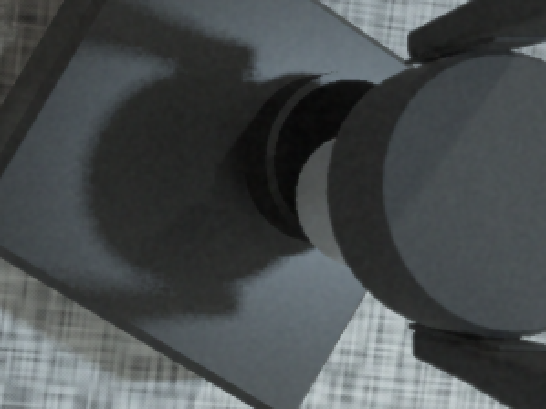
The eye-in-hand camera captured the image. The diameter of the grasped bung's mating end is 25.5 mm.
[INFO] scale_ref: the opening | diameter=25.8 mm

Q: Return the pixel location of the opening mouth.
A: [349, 159]

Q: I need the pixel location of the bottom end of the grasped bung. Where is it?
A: [358, 200]

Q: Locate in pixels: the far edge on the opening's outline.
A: [422, 164]

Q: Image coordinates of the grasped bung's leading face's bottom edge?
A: [357, 267]

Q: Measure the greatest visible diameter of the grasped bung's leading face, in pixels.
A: 133 px

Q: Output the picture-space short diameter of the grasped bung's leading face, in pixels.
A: 121 px

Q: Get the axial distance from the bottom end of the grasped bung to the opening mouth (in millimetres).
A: 2.1 mm

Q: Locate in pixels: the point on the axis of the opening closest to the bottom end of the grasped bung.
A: [358, 159]

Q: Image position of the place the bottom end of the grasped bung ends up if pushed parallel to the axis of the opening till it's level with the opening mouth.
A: [349, 199]

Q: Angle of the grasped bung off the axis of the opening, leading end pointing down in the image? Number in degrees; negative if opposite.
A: 6

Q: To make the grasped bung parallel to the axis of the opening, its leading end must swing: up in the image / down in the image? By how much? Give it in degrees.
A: up, 6°

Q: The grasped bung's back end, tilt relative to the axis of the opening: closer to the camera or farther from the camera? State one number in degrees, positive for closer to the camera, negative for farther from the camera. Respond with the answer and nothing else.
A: 0

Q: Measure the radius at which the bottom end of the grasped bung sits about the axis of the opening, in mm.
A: 6.5 mm
